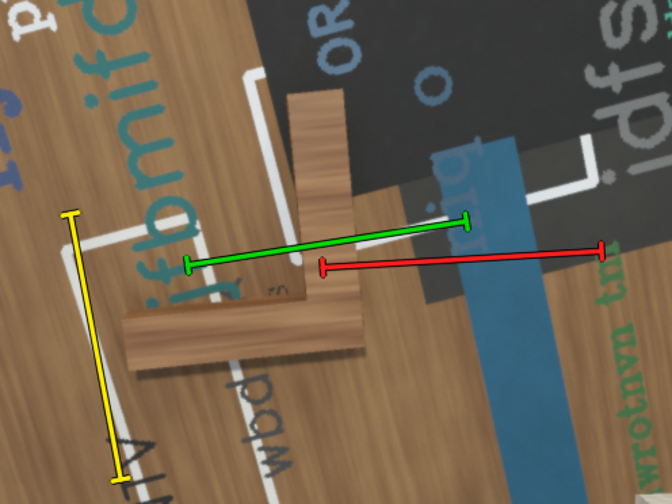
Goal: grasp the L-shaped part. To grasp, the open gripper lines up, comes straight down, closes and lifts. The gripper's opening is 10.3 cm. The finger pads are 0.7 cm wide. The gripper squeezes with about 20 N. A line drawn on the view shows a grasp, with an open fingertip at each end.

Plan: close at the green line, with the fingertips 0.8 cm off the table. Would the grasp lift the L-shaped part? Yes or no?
Yes
